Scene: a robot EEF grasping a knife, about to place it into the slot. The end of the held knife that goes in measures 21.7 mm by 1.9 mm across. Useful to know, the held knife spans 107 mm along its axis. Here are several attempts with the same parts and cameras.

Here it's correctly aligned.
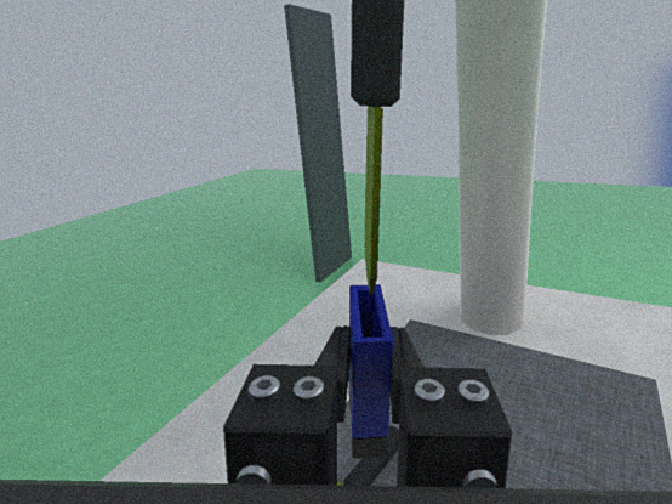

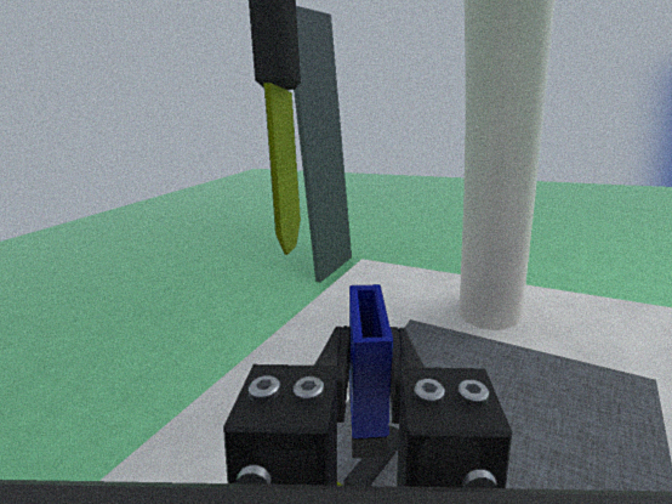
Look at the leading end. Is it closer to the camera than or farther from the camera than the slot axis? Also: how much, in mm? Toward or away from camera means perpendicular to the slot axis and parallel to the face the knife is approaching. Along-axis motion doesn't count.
farther, 18 mm
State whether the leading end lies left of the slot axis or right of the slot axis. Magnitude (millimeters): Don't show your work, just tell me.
left, 24 mm
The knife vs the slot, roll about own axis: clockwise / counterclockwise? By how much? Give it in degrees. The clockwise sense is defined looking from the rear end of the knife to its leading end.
clockwise, 10 degrees

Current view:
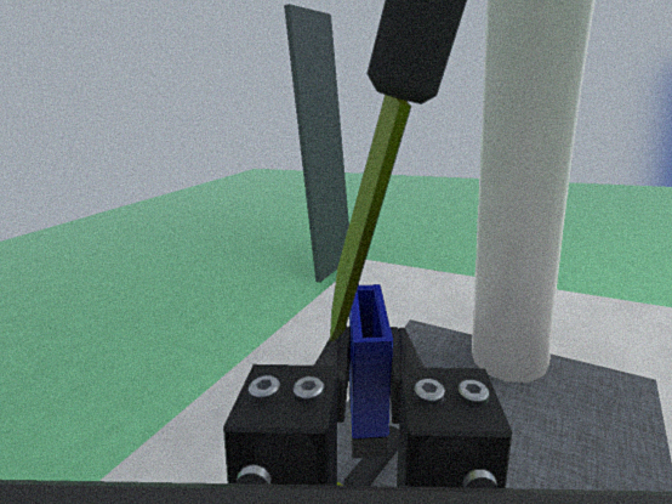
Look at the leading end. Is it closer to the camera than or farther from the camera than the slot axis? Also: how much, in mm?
closer, 27 mm
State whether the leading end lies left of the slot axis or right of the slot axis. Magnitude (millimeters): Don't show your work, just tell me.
left, 9 mm
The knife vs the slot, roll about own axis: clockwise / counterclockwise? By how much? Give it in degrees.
clockwise, 1 degree

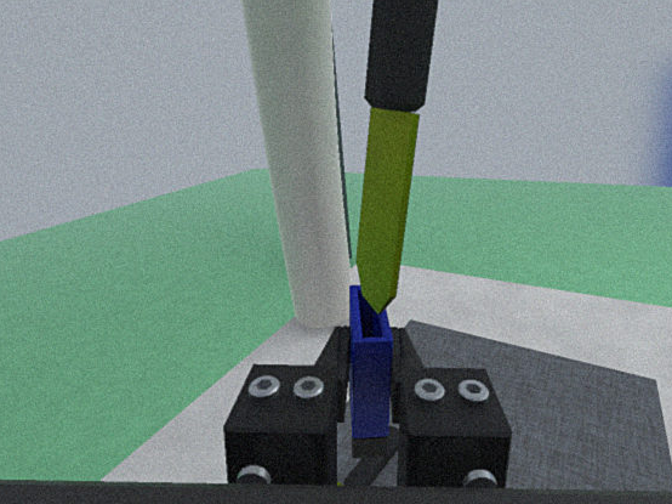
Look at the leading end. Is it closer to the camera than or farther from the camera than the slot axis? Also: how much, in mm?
closer, 9 mm
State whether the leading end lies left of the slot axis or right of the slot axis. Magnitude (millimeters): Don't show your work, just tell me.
right, 1 mm
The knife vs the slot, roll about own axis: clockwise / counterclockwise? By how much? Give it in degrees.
counterclockwise, 19 degrees

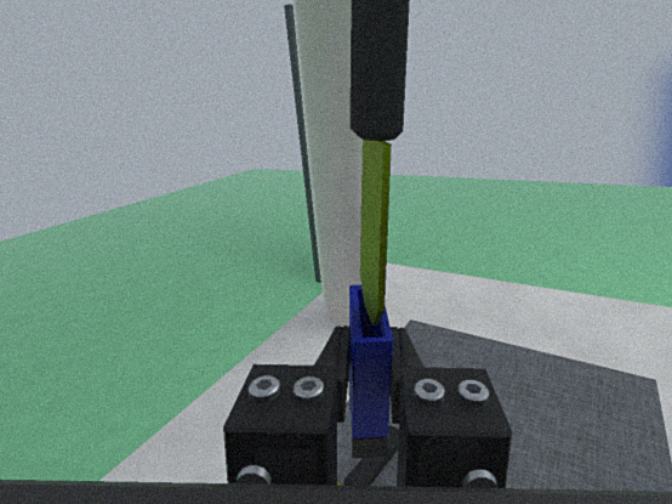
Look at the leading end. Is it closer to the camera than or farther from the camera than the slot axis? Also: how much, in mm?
closer, 3 mm
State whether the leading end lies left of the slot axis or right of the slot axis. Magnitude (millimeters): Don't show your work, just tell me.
right, 1 mm
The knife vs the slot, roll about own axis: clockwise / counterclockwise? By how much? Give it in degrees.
counterclockwise, 9 degrees

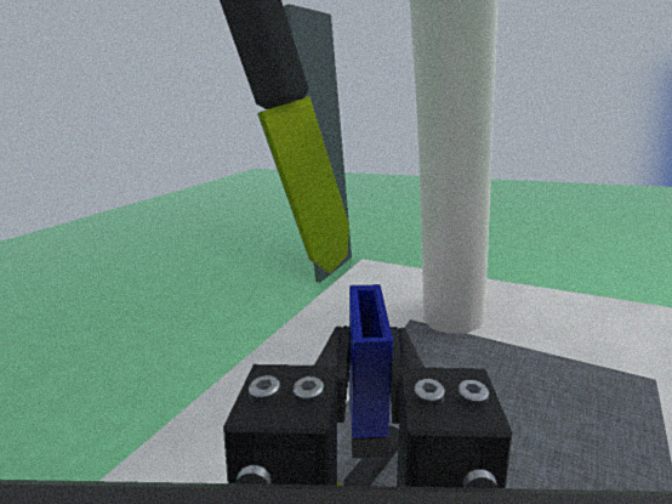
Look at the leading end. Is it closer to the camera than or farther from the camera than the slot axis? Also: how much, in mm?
farther, 11 mm
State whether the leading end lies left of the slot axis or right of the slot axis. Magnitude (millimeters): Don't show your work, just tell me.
left, 10 mm
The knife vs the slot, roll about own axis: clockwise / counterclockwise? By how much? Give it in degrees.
clockwise, 31 degrees

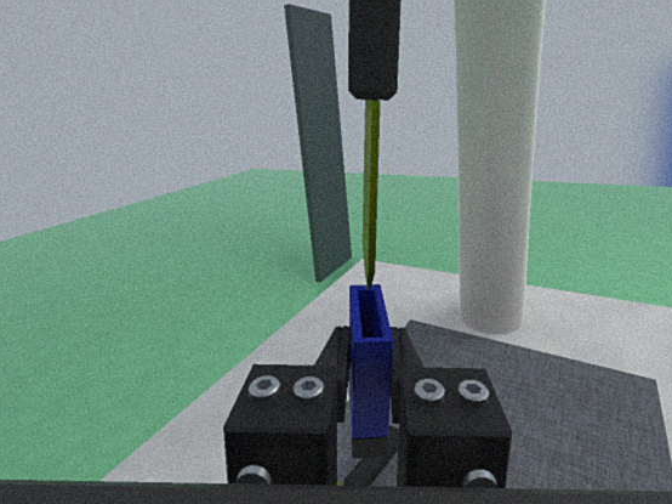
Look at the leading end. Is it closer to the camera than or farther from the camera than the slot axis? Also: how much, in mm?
0 mm
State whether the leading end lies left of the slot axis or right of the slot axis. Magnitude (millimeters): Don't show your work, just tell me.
left, 1 mm
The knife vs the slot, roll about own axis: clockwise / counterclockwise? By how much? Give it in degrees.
0 degrees

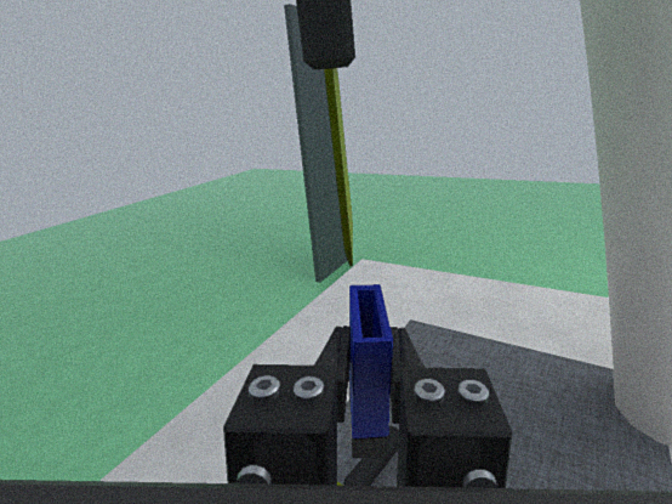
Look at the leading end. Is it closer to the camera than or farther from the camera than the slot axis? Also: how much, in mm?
0 mm
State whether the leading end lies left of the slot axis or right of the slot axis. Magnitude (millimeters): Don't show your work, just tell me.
left, 5 mm
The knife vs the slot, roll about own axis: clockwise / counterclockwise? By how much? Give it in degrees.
clockwise, 3 degrees
